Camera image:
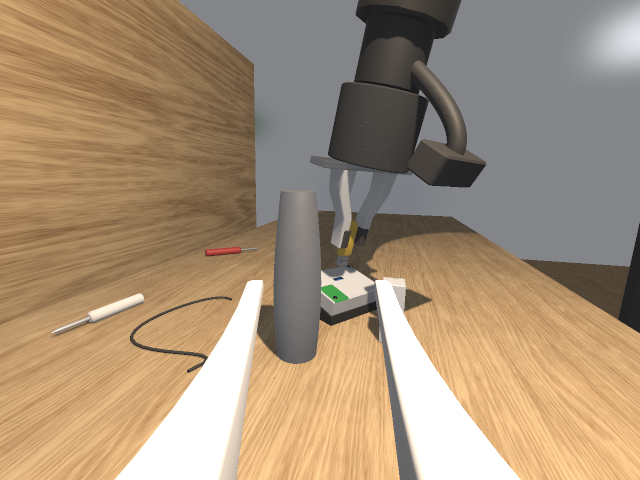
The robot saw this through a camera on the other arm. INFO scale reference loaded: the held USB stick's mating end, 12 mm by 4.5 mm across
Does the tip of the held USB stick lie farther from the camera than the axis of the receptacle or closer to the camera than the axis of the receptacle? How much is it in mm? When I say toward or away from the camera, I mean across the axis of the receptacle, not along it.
Can't tell exactly from this view: probably between 4.0 mm closer and 6.0 mm farther. I'd look again from closer, or from another side.

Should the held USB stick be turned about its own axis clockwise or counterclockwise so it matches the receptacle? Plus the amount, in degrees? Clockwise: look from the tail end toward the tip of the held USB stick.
Unclear from this view: somewhere between 19° clockwise and 22° counterclockwise. A closer look or another angle would help.
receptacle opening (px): [338, 278]
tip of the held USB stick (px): [341, 264]
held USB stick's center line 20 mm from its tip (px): [345, 247]
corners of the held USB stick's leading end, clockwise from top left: [335, 264], [344, 263], [346, 264], [338, 266]
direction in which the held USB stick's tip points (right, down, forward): [-0.19, 0.92, 0.35]
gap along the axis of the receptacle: 17.3 mm
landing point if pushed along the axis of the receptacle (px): [338, 278]
